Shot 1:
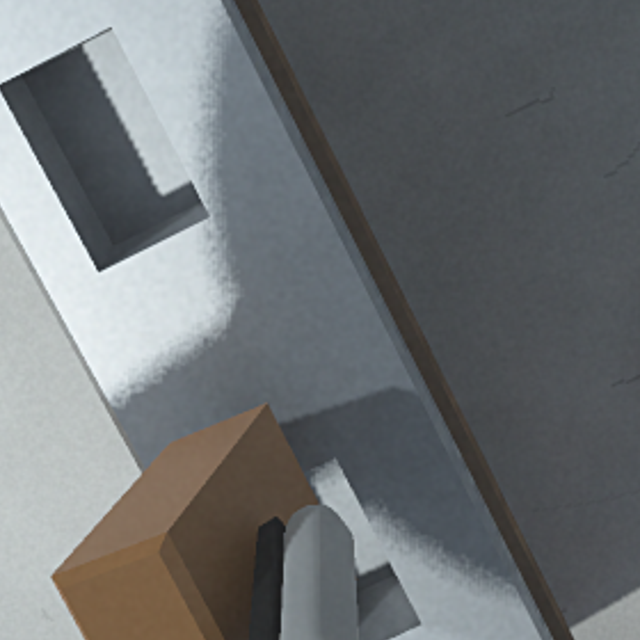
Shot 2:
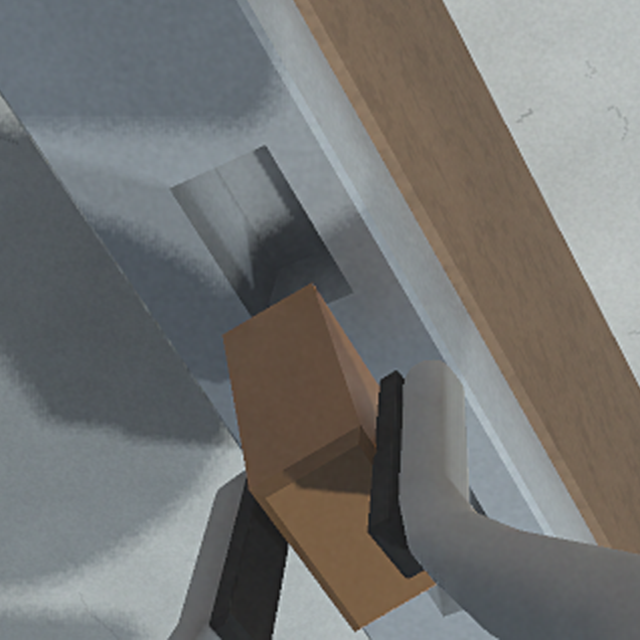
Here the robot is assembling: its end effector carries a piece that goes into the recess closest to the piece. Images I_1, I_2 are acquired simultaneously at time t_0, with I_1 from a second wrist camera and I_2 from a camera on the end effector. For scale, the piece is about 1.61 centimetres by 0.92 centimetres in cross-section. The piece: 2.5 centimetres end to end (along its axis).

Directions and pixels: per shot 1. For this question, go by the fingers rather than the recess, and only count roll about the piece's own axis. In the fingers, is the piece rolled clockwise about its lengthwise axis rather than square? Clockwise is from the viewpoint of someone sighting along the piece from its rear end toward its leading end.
Yes

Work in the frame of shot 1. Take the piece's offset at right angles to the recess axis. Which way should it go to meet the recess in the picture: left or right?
Right

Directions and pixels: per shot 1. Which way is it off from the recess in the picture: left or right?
Left

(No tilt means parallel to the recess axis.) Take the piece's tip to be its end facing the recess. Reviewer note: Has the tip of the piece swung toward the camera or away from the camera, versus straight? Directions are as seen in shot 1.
The tip has swung 3.1° toward the camera.

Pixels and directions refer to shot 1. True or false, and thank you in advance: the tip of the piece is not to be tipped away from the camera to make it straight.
False

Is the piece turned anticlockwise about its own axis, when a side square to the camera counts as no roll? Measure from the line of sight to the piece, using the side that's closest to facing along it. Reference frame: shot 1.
No

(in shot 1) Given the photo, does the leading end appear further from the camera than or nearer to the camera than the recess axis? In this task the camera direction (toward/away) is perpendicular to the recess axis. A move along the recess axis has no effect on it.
Nearer

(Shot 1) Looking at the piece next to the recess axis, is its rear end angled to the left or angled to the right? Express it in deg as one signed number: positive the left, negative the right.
16.2

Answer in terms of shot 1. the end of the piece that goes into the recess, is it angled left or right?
right

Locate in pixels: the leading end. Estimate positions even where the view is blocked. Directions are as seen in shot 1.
[266, 506]

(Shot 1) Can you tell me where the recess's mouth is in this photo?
[325, 567]

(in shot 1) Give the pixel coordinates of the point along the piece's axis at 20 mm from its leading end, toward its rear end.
[185, 630]

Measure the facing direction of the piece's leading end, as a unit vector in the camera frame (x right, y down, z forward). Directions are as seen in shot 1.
[0.26, -0.27, 0.93]

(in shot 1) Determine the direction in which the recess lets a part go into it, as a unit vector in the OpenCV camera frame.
[-0.01, -0.21, 0.98]

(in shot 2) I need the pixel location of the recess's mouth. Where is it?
[262, 241]

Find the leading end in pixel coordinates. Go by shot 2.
[309, 369]

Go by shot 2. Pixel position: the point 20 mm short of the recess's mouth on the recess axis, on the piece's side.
[222, 361]

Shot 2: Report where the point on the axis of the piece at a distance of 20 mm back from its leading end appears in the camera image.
[348, 500]

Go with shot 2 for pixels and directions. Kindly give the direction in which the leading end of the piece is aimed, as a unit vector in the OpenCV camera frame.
[-0.21, -0.35, 0.91]

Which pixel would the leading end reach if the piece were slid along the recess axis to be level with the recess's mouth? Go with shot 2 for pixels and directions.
[320, 322]

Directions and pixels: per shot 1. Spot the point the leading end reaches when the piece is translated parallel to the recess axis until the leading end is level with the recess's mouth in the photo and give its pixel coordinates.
[265, 472]

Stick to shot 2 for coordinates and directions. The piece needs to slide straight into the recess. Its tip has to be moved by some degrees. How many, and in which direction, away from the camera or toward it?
8.4 degrees, toward the camera.

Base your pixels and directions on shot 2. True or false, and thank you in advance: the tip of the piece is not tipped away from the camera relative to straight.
False
